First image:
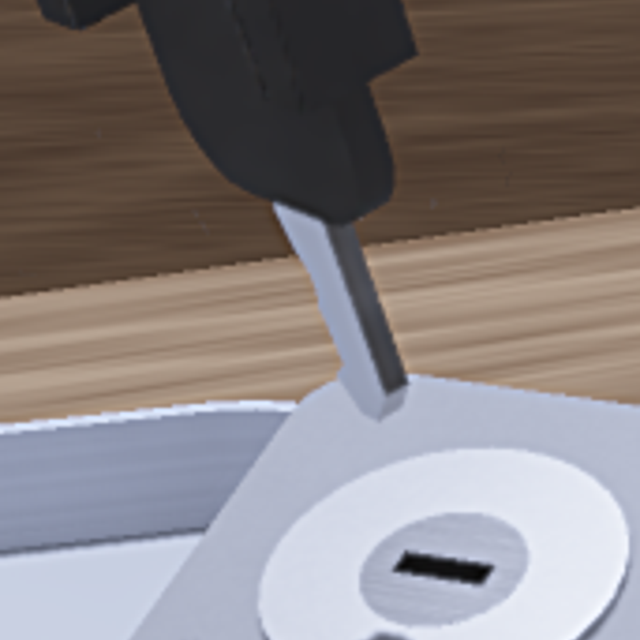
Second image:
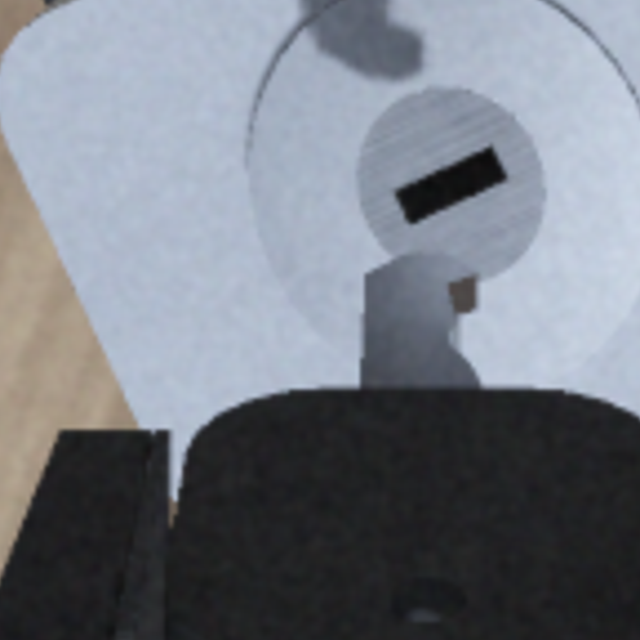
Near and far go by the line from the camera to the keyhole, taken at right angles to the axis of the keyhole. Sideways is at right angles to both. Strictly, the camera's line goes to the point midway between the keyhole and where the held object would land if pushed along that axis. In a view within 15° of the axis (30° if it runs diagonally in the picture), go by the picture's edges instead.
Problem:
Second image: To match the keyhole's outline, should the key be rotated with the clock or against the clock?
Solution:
against
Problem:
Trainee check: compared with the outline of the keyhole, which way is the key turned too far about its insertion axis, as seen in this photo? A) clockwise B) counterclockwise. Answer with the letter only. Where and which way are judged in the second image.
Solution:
A
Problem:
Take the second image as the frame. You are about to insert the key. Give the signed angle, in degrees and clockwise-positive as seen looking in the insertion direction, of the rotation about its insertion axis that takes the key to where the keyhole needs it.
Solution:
-28°
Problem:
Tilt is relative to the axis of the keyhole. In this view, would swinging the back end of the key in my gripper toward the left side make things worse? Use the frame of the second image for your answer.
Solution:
No
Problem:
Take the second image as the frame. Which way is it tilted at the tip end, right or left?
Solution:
left
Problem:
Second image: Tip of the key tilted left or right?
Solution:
Left
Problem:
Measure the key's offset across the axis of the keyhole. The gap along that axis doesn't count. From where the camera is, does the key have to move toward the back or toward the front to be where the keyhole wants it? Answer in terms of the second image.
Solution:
back
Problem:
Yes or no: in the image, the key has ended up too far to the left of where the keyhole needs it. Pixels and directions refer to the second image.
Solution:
No
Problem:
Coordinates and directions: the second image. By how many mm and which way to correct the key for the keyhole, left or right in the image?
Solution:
1 mm left
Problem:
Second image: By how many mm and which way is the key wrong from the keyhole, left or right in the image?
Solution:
1 mm right
